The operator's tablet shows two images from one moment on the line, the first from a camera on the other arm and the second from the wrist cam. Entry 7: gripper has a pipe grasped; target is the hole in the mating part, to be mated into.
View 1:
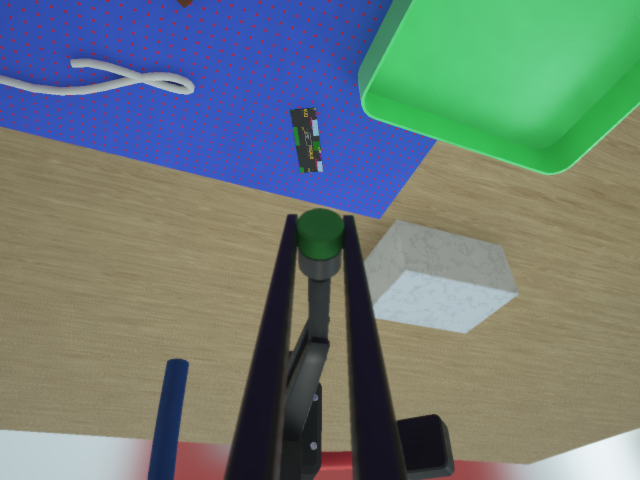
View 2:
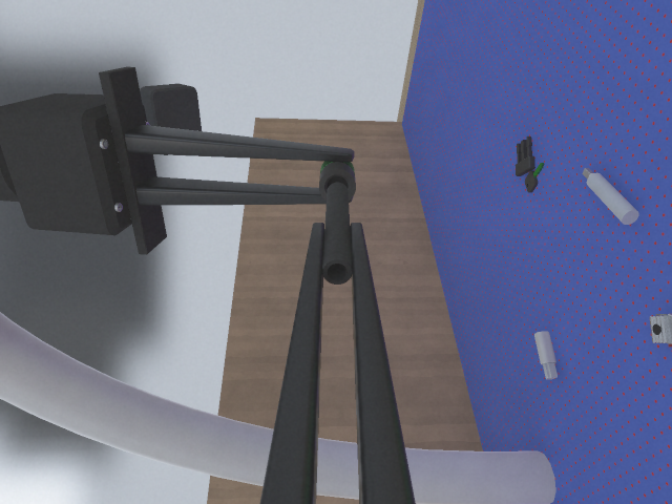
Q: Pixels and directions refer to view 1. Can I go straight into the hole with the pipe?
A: Yes. It's lined up and straight, so guide it straight in.
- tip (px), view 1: (319, 273)
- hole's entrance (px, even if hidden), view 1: (319, 262)
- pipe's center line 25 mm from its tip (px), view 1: (318, 306)
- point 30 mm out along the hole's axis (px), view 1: (319, 303)
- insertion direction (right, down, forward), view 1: [0.02, -0.68, -0.73]
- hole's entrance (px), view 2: (337, 187)
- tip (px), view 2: (337, 192)
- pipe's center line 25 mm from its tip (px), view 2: (337, 213)
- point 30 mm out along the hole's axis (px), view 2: (337, 211)
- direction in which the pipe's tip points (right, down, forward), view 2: [0.00, -0.46, 0.89]
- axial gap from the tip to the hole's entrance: 7.3 mm
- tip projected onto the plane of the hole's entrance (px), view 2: (337, 187)
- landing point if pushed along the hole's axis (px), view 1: (319, 262)
